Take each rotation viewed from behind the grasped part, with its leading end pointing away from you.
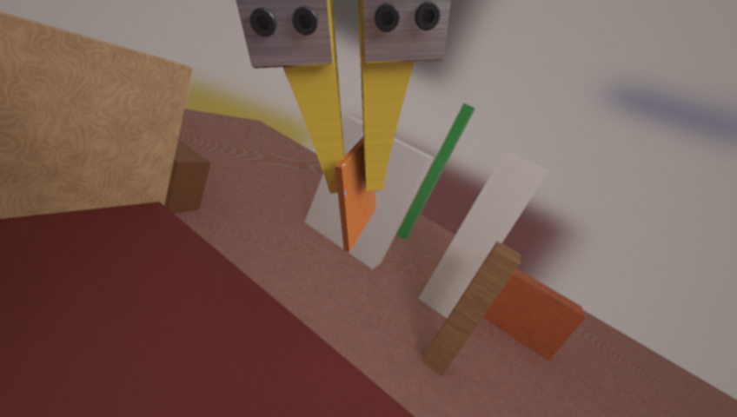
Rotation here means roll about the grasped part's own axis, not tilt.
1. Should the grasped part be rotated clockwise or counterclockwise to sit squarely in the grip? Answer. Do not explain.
counterclockwise
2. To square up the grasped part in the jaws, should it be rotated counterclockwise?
yes
